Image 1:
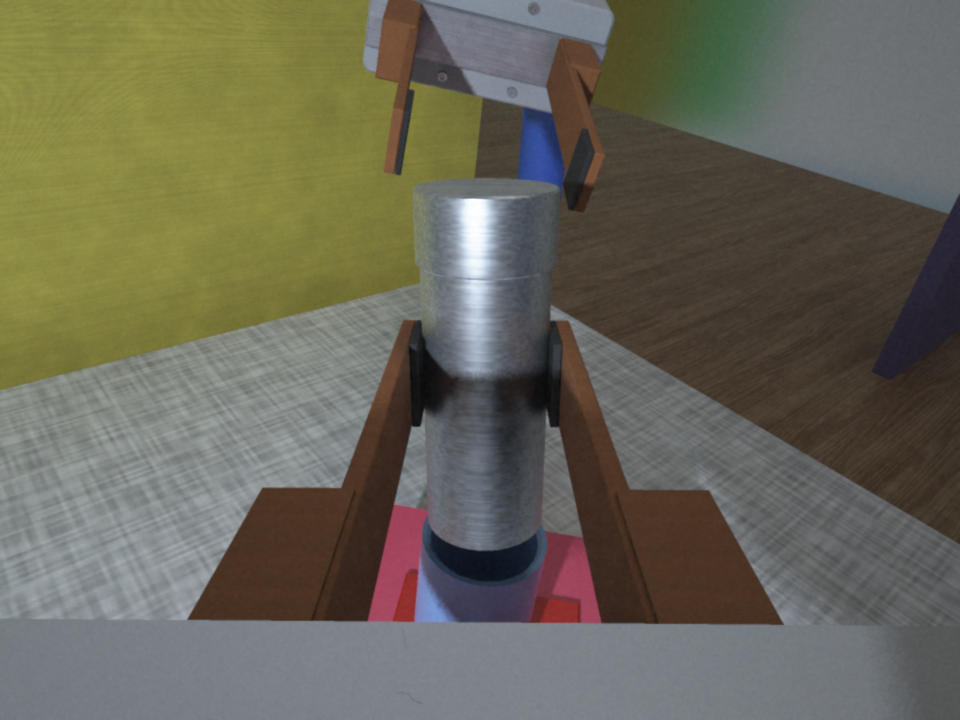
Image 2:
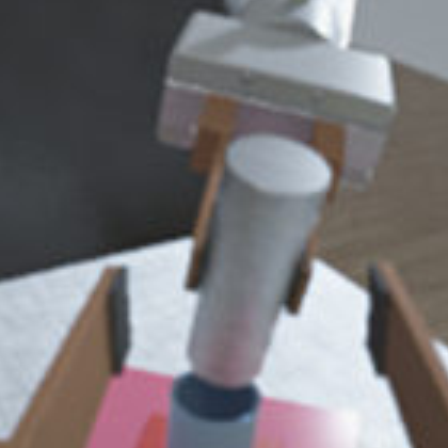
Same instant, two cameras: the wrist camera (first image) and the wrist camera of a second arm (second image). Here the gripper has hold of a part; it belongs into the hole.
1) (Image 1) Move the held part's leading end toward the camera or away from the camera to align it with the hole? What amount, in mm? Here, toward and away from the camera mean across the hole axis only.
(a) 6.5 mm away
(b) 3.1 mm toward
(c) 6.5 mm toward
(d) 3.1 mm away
a
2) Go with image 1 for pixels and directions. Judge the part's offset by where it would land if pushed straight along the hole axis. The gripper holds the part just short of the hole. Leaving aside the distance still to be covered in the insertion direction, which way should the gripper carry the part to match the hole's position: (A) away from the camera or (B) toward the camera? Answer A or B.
A
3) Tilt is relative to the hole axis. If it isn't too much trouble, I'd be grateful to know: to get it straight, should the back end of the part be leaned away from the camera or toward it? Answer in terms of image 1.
Toward
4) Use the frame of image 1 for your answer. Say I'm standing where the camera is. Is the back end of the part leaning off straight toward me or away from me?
Away
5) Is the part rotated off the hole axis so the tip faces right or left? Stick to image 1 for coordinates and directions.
Right
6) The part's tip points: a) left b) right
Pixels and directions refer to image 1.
b
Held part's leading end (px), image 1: [484, 514]
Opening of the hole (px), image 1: [484, 535]
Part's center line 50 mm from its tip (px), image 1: [485, 348]
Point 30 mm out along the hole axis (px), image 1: [496, 459]
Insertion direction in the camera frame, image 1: [-0.11, 0.84, 0.53]
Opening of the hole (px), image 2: [216, 394]
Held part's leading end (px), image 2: [225, 355]
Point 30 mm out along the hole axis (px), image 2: [223, 331]
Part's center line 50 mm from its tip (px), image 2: [252, 259]
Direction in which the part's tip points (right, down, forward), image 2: [-0.20, 0.72, 0.66]
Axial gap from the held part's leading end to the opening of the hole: 14.7 mm
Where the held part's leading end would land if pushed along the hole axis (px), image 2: [221, 385]
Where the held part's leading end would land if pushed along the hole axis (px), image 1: [479, 551]
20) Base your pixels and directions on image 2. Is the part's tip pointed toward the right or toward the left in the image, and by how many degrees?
Toward the left, 5.8°
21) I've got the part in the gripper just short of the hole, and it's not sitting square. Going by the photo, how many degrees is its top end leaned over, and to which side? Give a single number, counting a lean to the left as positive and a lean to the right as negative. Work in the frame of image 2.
-5.8°
